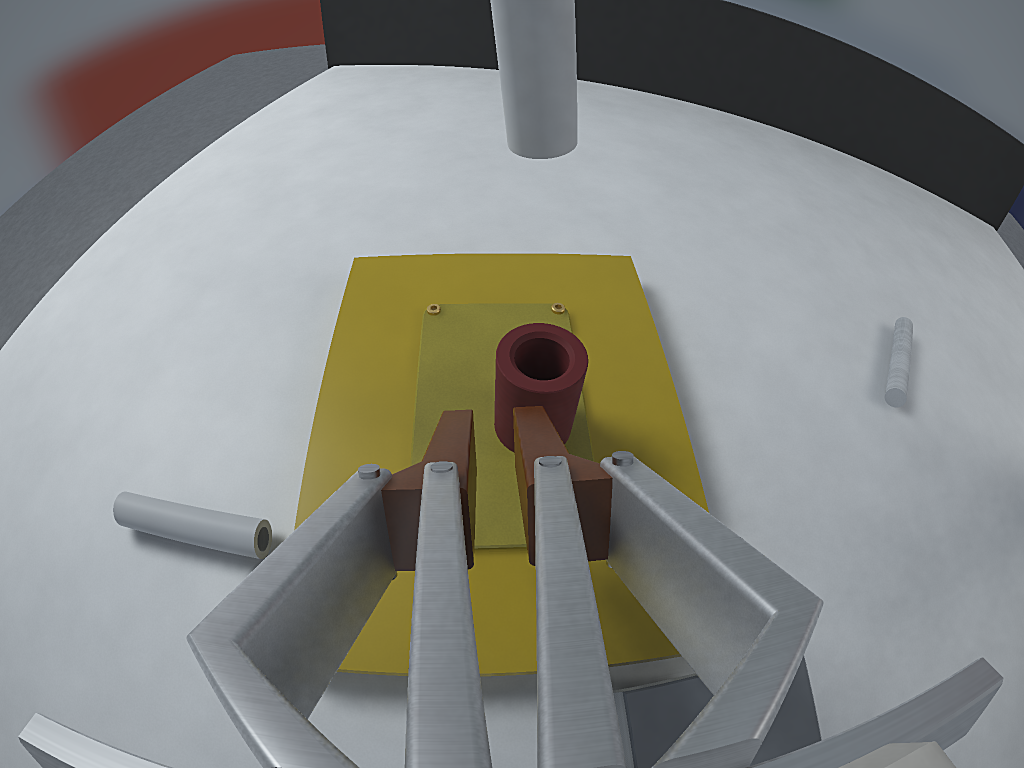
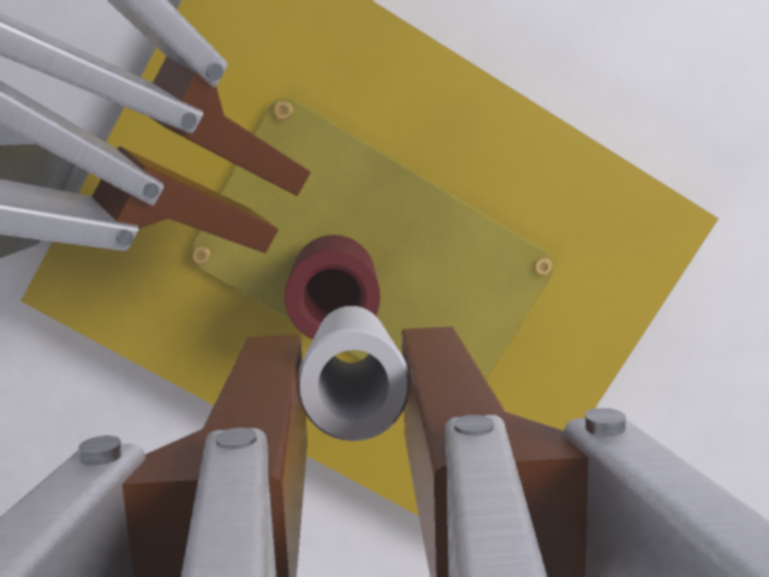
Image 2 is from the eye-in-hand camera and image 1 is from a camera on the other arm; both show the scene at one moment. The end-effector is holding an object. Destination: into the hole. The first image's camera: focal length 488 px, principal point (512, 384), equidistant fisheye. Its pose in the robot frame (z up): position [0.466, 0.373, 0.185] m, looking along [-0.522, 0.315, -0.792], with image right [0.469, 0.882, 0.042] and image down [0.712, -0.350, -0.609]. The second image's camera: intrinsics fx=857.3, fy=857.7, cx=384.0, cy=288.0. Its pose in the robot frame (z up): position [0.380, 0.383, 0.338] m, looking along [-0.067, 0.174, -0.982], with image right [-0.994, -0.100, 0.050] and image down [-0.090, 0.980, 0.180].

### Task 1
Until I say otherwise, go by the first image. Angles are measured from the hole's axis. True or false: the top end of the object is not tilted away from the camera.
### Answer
True

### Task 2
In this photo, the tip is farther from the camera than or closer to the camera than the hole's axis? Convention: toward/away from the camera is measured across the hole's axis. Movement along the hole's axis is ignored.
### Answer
farther

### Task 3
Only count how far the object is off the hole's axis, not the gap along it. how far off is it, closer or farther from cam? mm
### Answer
farther, 1.4 mm

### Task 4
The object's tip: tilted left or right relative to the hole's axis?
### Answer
right
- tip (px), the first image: (542, 141)
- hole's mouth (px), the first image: (542, 355)
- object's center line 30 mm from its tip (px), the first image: (534, 23)
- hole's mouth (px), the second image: (332, 297)
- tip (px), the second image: (351, 340)
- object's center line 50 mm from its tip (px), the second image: (352, 362)
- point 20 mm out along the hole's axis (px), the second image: (332, 310)
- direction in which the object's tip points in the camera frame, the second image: [-0.04, -0.02, 1.00]
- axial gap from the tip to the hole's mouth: 75.6 mm
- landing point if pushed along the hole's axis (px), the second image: (348, 285)
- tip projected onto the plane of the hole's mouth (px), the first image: (524, 350)

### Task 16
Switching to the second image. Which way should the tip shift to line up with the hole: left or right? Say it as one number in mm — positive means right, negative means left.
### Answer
-5.3
